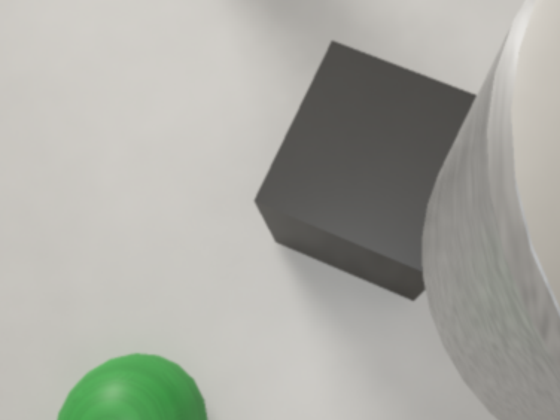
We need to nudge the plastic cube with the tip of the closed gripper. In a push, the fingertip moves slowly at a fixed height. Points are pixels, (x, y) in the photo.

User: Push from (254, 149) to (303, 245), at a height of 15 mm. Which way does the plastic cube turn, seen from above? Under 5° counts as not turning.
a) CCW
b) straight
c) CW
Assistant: a

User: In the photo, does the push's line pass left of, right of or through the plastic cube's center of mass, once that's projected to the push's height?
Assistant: Left of it

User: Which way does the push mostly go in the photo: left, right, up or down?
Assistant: down
